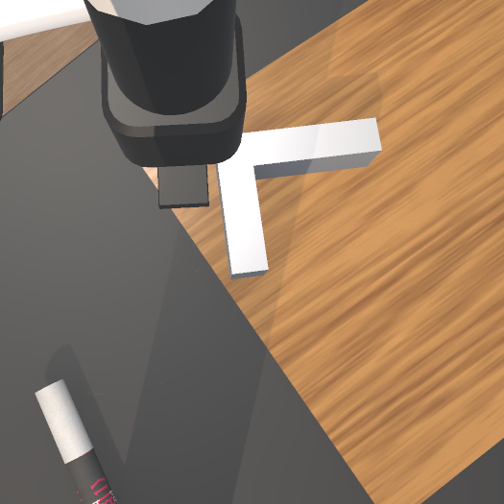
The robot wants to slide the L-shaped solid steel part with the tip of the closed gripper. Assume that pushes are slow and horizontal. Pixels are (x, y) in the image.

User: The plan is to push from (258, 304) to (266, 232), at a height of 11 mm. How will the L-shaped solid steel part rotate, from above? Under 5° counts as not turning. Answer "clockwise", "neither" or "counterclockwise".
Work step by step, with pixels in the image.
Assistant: In the image, it goes mostly up.
The center of mass is at (273, 179).
The push's line passes through the center of mass.
Pushing up, through the center of mass, slides it with almost no turn.
Answer: neither
